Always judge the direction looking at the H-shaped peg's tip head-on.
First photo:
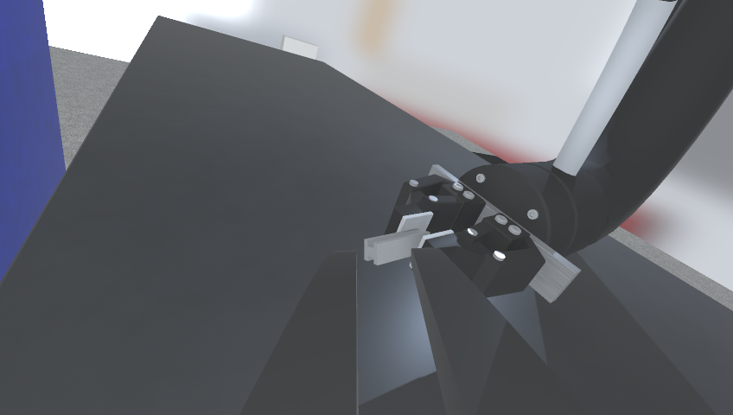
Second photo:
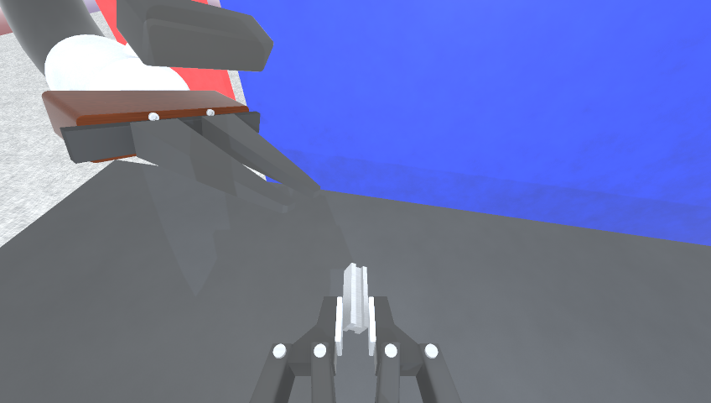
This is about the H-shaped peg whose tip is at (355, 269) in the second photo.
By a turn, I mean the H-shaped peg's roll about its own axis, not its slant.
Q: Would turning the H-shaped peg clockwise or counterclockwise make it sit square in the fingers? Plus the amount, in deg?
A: clockwise, 28°
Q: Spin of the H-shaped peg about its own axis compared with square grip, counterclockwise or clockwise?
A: counterclockwise
